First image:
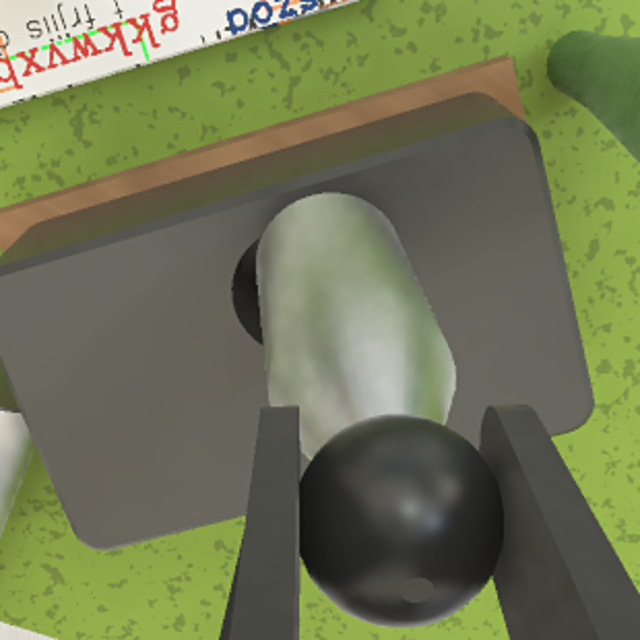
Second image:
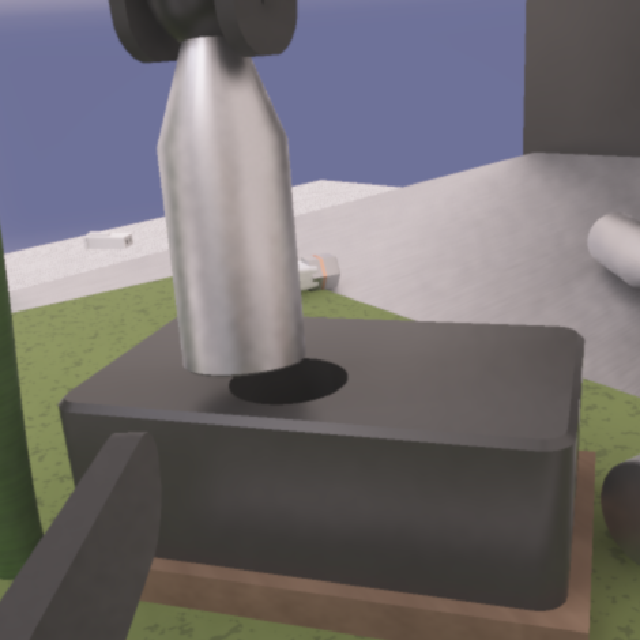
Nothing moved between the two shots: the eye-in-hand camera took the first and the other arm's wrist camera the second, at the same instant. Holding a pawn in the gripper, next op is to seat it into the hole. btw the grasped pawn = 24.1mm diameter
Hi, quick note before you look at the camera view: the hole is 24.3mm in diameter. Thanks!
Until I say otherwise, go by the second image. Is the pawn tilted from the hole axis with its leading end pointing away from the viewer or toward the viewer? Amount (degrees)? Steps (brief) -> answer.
If it were straight, the pawn would be seen about 69° from end-on
It's seen about 77° from end-on
Its rear end leans 77 - 69 = 8° away from the viewer, so its leading end points toward the viewer
Answer: Toward, 8 degrees
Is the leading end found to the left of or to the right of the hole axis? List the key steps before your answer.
Leading end at (245, 361), hole at (288, 379)
Gap along the axis ≈ 6.0 mm
Pushed straight in, it lands at (248, 389)
Its miss has a component of 40.7 px to the left
Scale that way ≈ 4.98 px/mm
Offset = 40.7 / 4.98 = 8.2 mm
Answer: Left
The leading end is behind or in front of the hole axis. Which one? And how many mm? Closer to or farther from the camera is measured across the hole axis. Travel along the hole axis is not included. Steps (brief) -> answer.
The second image: leading end at (245, 361), hole at (288, 379)
The first image: leading end at (328, 261), hole at (301, 292)
Let g be the gap along the axis, d the offset away from the second image's camera, and s the offset to the right in the second image
s ≈ -8.2 mm
In the second image it looks 4.4 mm out along the axis: 0.92 g + 0.38 d + 0.01 s = 4.4
In the first image it looks 4.3 mm across the axis (right is positive): 0.66 d - 0.75 s = 4.3
Solving: g = 6.0 mm, d = -2.8 mm
Answer: In front, 2.8 mm
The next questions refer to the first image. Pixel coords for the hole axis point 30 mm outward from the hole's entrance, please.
(300, 358)
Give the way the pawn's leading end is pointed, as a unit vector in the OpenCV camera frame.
[-0.07, -0.45, 0.89]
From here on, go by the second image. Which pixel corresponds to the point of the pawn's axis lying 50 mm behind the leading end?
(217, 95)
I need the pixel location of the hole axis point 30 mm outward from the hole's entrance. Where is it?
(275, 234)
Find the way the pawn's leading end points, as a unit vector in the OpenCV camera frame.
[0.08, 0.97, 0.24]
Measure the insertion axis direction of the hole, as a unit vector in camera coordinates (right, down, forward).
[0.07, 0.93, 0.37]
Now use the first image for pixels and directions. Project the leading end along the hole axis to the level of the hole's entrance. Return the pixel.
(327, 251)
